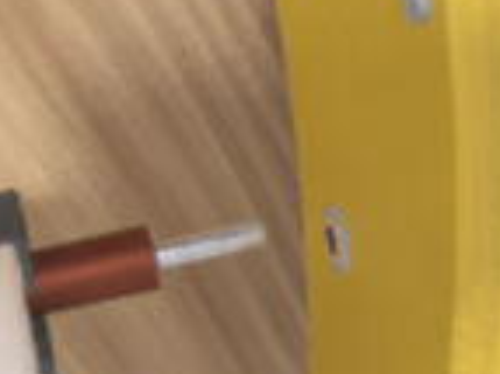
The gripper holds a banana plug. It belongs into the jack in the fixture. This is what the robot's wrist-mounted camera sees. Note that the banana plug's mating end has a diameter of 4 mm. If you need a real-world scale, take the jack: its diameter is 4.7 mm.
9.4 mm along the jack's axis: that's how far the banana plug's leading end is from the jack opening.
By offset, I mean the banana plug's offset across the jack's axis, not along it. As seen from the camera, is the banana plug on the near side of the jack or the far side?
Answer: far
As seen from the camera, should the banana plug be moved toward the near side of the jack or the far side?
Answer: near
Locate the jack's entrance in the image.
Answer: (331,240)
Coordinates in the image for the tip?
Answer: (264,231)
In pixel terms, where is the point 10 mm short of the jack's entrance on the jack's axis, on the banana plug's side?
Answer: (269,252)
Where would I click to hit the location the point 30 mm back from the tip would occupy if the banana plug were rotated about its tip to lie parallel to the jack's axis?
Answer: (73,267)
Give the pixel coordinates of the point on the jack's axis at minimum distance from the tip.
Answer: (273,251)
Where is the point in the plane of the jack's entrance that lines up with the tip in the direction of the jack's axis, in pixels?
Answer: (321,221)
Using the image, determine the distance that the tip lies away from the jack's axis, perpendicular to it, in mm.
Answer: 4.6 mm
